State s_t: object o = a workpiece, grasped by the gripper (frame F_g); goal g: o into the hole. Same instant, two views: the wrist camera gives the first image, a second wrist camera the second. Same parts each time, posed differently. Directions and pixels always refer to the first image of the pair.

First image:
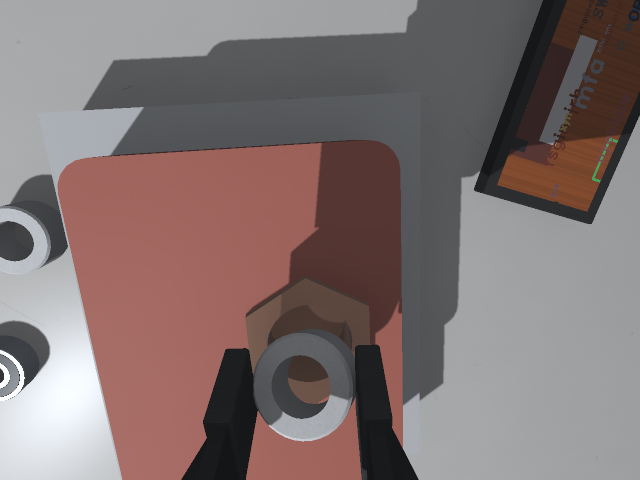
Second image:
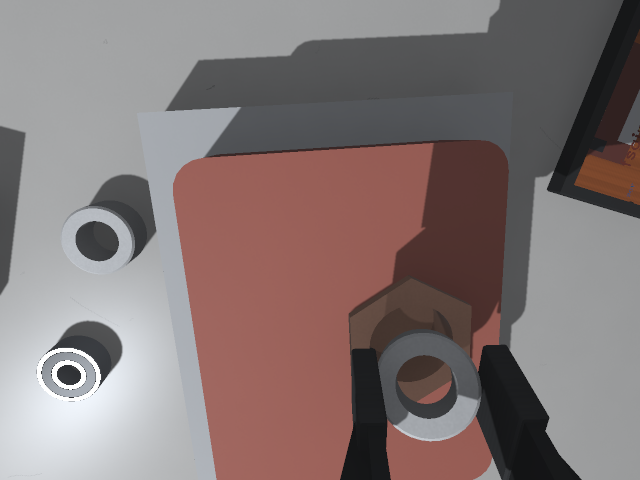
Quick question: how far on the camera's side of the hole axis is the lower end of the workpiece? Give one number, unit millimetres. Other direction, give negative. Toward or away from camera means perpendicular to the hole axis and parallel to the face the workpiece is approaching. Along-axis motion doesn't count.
-4
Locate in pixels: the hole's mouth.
(310, 344)

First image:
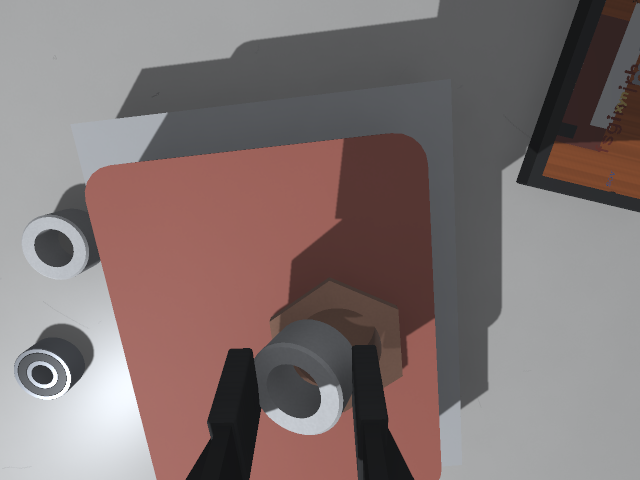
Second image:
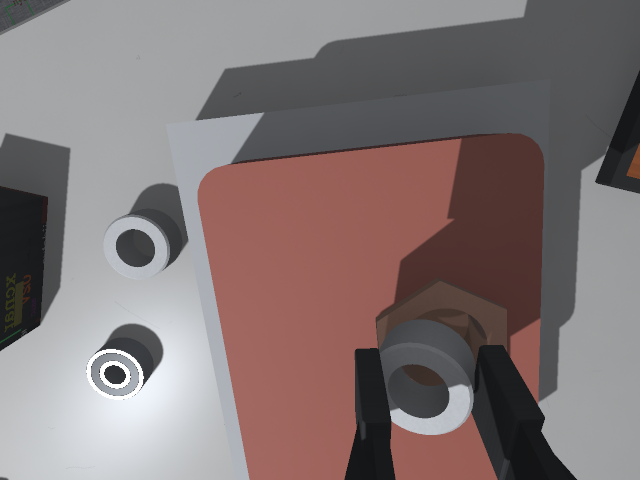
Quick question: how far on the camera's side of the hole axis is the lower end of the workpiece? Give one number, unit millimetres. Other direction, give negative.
-1
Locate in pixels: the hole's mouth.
(337, 349)
